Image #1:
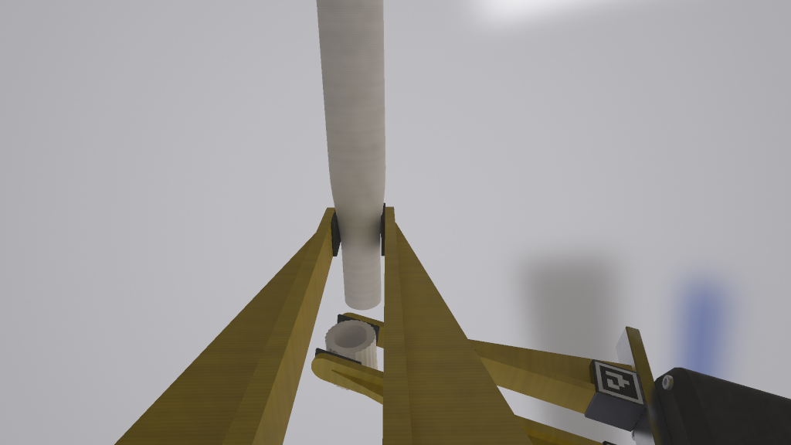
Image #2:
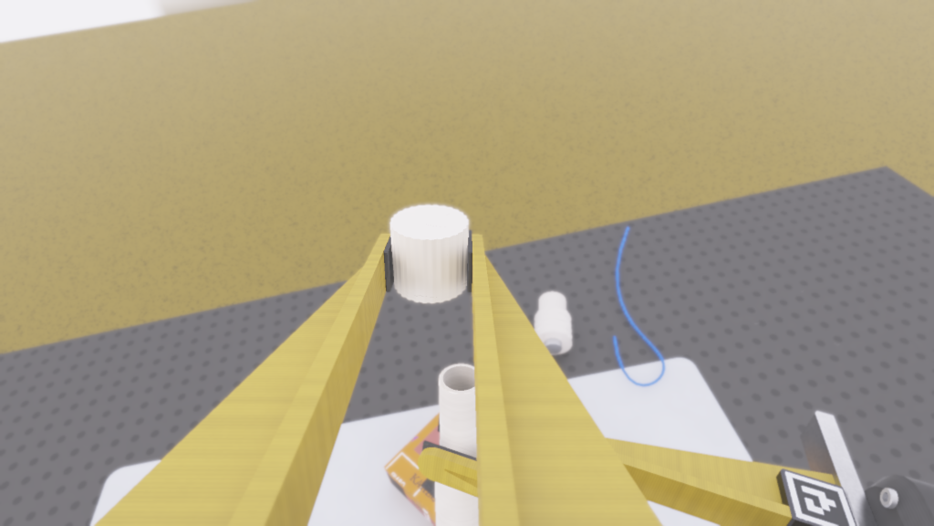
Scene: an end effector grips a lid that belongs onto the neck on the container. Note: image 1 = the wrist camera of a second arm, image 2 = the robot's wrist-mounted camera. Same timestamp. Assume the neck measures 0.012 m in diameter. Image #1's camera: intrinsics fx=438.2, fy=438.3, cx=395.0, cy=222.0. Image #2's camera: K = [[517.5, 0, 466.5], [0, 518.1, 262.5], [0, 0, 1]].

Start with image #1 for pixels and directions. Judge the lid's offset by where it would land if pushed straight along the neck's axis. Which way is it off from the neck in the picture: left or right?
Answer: Left

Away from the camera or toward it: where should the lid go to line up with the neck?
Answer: Toward it

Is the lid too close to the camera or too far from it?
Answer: Too far

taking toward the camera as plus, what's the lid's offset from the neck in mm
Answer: -11 mm
